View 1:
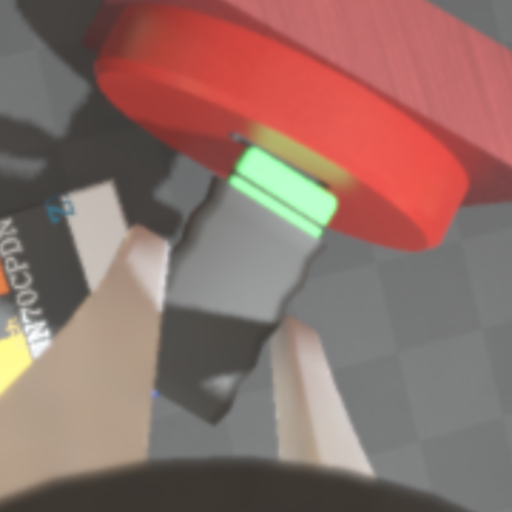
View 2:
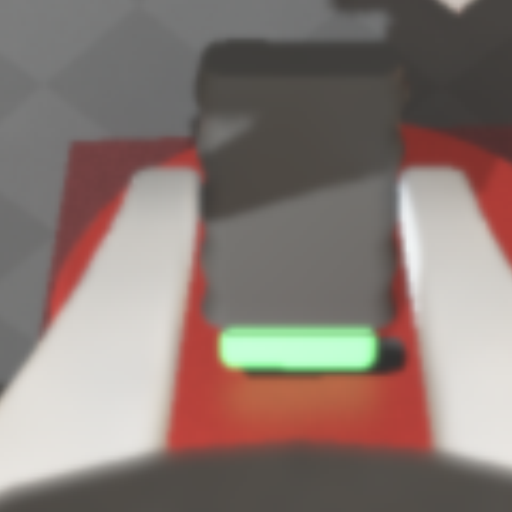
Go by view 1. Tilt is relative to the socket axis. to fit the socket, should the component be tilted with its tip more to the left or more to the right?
left

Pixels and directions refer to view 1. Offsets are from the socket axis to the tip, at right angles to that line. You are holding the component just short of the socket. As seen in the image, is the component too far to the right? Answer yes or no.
Yes
